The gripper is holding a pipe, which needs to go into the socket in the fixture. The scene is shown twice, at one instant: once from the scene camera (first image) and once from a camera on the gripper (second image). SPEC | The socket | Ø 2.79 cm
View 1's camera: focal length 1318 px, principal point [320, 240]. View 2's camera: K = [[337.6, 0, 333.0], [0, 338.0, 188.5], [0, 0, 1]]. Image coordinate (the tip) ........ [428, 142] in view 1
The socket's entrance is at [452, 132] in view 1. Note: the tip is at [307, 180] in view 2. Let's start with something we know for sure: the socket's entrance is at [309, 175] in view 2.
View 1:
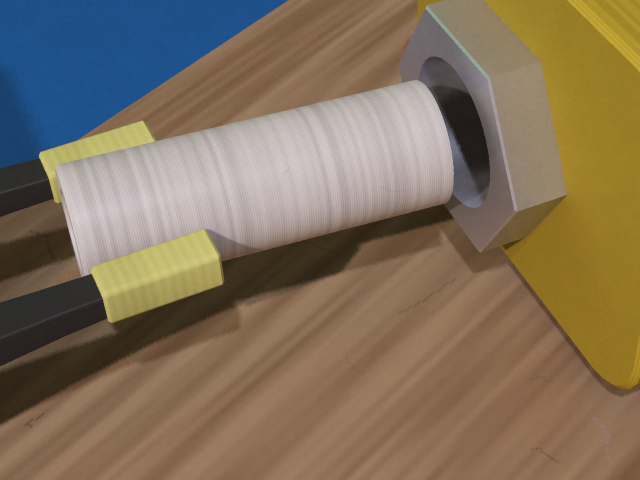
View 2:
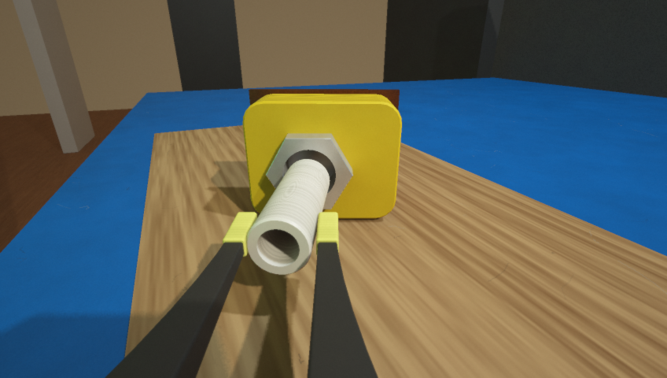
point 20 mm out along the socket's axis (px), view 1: [349, 165]
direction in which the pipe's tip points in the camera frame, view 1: [0.95, -0.25, 0.21]
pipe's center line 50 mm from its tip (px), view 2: [287, 227]
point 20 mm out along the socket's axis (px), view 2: [305, 190]
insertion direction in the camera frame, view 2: [0.02, -0.40, 0.92]
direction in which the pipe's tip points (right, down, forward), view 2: [0.09, -0.38, 0.92]
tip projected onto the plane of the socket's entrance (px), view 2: [308, 176]
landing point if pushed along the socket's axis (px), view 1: [451, 135]
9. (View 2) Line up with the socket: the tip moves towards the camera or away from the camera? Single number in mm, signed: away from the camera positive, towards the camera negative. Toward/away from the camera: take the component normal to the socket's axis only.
-0.8
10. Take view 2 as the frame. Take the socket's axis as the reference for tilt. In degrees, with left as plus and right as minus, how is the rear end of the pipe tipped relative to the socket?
+4°
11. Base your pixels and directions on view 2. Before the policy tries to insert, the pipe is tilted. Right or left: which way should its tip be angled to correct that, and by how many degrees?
Left, 4 degrees
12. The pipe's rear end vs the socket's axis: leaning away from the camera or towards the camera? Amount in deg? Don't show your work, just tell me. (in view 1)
away, 2 degrees
